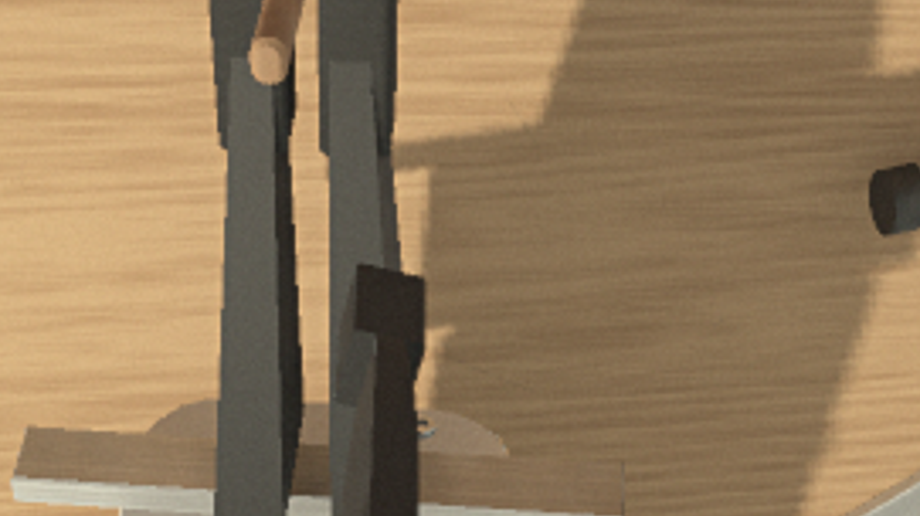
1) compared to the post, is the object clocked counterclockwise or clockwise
clockwise
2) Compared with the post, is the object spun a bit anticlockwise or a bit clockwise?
clockwise
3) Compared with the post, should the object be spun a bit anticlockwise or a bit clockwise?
anticlockwise
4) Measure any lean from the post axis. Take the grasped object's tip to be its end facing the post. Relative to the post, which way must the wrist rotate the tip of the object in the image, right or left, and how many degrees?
Right, 3 degrees
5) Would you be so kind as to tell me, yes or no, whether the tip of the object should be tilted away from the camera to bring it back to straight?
No
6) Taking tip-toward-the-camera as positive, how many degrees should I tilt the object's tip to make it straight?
5 degrees
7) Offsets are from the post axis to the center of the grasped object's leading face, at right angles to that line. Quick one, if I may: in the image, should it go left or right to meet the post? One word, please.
left
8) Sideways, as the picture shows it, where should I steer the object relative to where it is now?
Further left
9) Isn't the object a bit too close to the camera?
No
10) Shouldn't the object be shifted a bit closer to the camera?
Yes
